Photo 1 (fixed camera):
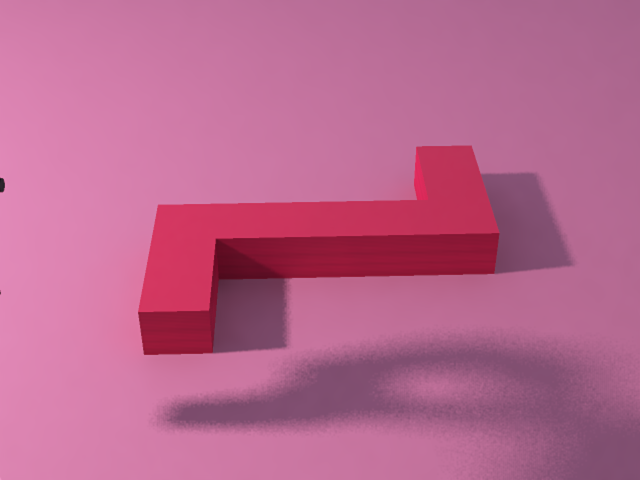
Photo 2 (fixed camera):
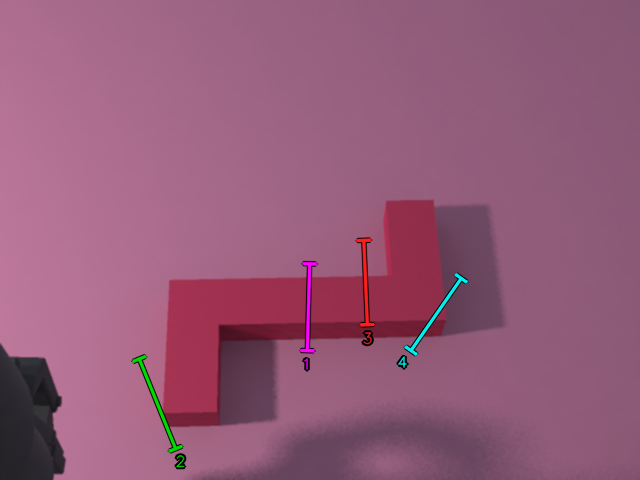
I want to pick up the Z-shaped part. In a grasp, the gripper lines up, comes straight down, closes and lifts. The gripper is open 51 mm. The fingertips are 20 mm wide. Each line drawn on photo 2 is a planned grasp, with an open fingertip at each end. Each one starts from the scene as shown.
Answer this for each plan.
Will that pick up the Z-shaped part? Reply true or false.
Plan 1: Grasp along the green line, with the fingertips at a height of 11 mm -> false
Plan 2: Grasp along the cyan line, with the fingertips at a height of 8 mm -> false
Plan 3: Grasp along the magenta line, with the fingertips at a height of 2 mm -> true
